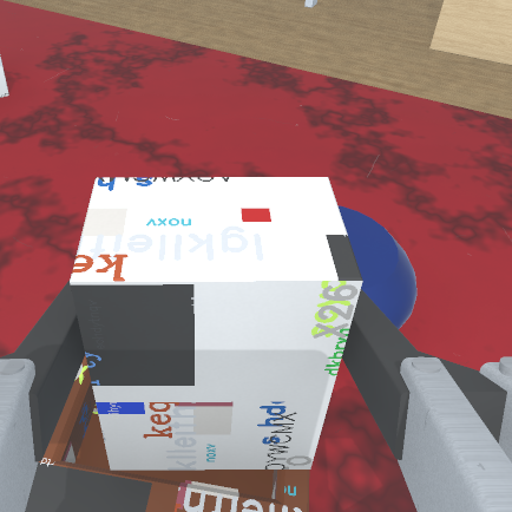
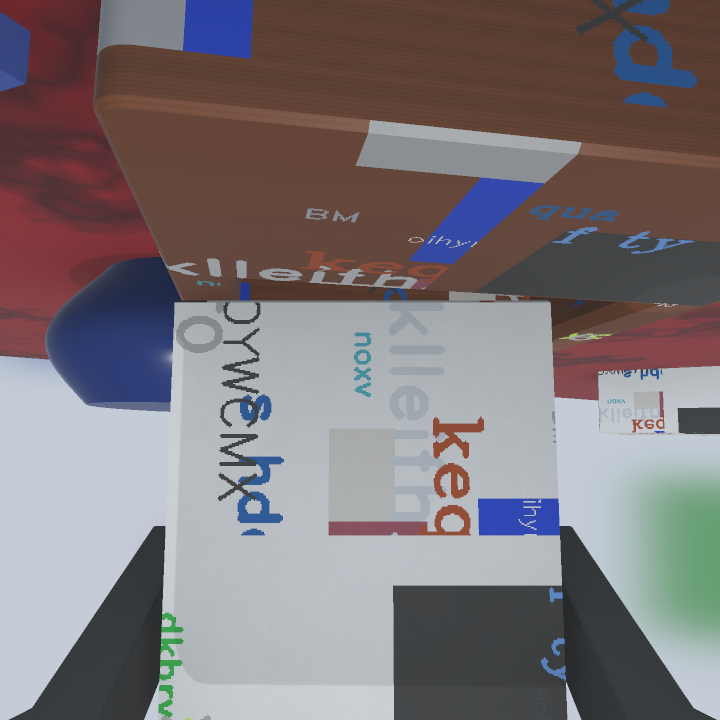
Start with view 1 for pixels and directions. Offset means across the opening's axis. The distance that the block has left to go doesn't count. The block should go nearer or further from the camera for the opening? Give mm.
Further, 1.0 mm.
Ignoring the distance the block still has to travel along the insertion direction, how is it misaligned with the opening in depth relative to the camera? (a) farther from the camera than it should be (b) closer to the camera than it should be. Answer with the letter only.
b
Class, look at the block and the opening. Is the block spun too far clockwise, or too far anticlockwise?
anticlockwise
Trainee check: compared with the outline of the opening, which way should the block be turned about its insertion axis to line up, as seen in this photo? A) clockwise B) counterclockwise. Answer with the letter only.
A
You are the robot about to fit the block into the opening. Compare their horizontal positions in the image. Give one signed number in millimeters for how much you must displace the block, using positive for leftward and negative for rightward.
+9.0 mm
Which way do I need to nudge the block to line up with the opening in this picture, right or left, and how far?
Left, 9.0 mm
